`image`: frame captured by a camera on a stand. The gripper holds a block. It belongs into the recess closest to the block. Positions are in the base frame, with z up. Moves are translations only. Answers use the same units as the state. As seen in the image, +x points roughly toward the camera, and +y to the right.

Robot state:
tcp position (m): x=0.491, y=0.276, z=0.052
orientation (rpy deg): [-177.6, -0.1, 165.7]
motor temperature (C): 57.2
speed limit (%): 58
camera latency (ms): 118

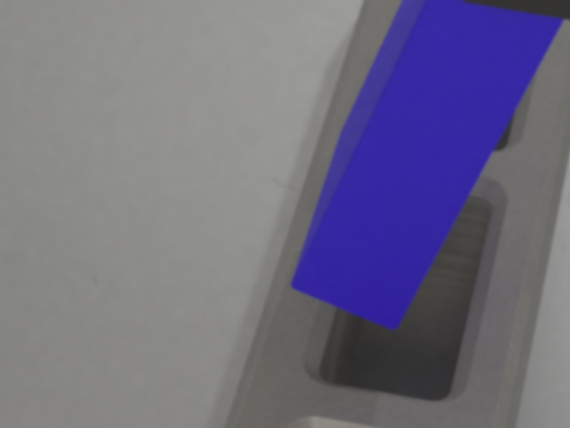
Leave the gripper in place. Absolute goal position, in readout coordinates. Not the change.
x=0.491, y=0.276, z=0.052

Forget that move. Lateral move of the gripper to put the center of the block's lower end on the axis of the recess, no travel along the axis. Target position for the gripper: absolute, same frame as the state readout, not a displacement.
x=0.493, y=0.282, z=0.052
